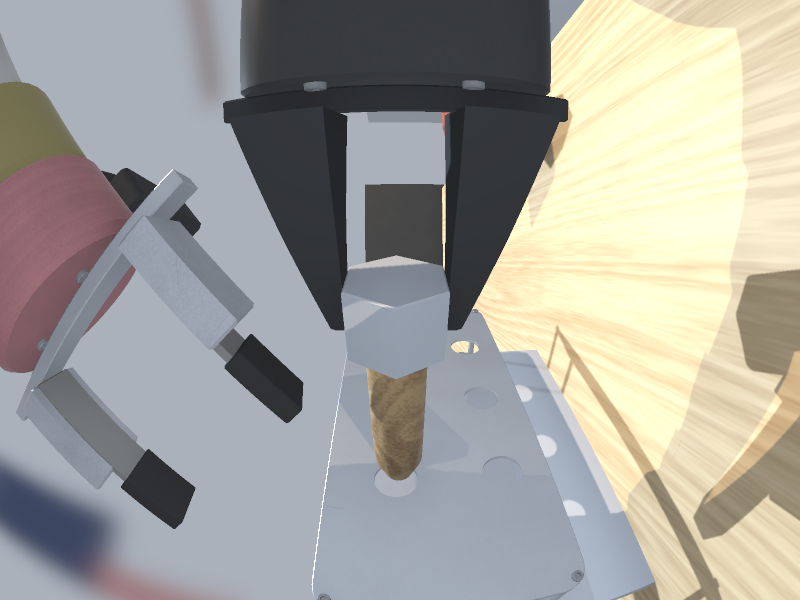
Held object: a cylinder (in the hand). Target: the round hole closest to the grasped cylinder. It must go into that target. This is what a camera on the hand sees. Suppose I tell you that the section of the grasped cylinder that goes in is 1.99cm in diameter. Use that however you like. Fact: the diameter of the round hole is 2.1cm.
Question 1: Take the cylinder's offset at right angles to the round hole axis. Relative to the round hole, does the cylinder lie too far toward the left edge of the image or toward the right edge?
It lies too far toward the right edge.

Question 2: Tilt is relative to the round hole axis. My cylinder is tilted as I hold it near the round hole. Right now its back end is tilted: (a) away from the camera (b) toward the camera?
b

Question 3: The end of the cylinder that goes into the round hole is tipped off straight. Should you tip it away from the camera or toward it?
toward

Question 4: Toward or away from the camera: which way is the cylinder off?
Toward the camera

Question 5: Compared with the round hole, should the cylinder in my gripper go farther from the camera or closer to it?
It should go farther from the camera.

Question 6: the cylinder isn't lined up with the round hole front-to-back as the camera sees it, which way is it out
forward, toward the camera
